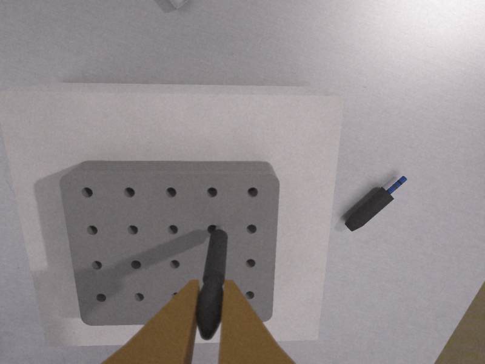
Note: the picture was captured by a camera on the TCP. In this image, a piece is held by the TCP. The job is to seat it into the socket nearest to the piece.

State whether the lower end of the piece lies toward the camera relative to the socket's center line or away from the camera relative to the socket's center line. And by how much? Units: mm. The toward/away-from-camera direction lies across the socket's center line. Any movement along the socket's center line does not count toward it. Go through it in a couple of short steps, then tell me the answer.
Leading end at (219, 229), socket at (212, 229)
Gap along the axis ≈ 1.4 mm
Pushed straight in, it lands at (220, 227)
Its miss has a component of 2.0 px toward the camera
Scale that way ≈ 2.21 px/mm
Offset = 2.0 / 2.21 = 0.9 mm
Answer: Toward, 0.9 mm
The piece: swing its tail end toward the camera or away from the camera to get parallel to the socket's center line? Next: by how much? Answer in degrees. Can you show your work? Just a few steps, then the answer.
Leading end at (219, 229)
50 mm back along its center line: (209, 310)
If it were straight, that would be at (218, 312)
The difference has a component of 2.6 px toward the camera
At about 3.07 px/mm, that's 2.6 / 3.07 = 0.8 mm
Its tail end leans asin(0.8 / 50) = 1° that way, so its leading end points away from the camera
Answer: Away, 1°
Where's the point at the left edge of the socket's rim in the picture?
(207, 229)
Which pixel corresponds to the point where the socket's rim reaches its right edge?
(217, 229)
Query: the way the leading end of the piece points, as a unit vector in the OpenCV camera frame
[-0.01, -0.31, 0.95]
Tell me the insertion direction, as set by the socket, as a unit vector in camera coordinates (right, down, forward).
[-0.05, -0.33, 0.94]
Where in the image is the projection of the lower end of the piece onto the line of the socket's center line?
(212, 230)
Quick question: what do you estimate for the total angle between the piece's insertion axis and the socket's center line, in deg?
3°
